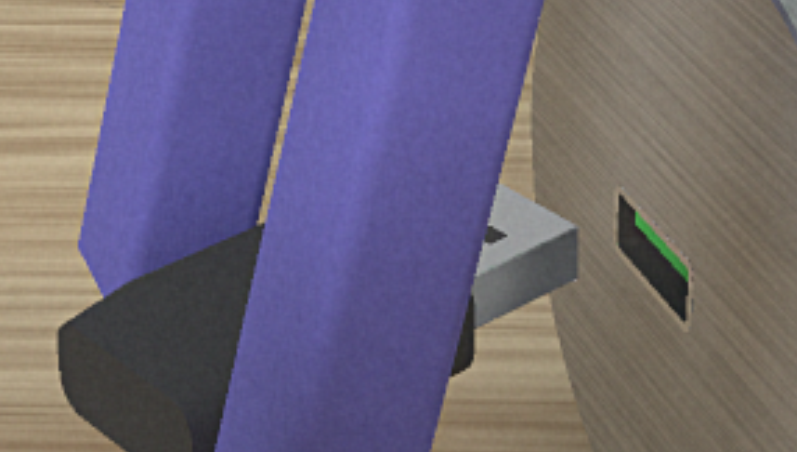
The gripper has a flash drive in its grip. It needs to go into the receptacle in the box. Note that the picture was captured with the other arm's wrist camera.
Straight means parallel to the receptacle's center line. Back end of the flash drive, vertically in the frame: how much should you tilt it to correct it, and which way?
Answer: 11°, up

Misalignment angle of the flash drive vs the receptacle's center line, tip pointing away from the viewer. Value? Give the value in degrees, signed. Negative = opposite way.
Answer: 16

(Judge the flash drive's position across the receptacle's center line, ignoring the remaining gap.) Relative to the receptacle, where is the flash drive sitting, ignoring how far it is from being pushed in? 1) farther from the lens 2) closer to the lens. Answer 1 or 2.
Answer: 2

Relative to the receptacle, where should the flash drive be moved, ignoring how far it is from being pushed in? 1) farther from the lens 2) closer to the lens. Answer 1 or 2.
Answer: 1

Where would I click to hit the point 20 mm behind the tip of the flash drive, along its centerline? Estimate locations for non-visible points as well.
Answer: (310, 320)

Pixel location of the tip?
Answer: (523, 220)

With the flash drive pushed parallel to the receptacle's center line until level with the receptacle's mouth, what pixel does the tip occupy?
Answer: (681, 189)

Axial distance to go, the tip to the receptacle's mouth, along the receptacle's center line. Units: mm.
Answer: 12.8 mm

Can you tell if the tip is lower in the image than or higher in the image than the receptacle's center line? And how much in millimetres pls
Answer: 4.5 mm higher

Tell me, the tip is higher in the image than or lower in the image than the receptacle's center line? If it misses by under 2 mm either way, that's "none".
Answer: higher

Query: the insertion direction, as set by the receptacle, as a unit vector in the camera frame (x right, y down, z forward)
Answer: [0.94, -0.15, 0.30]

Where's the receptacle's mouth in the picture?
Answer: (652, 257)

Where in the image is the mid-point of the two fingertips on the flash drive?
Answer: (219, 414)

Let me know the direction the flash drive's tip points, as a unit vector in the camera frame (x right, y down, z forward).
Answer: [0.77, -0.28, 0.57]
